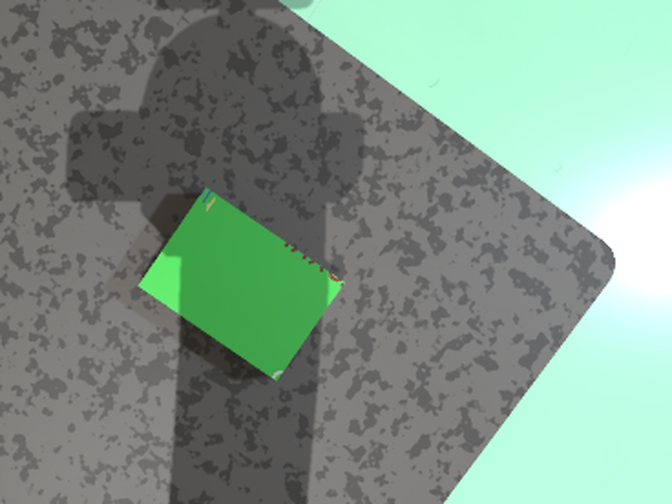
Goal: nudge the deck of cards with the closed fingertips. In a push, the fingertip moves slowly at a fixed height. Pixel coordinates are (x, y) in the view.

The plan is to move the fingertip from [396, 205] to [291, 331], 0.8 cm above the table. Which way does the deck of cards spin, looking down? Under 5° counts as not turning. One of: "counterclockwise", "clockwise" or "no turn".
clockwise
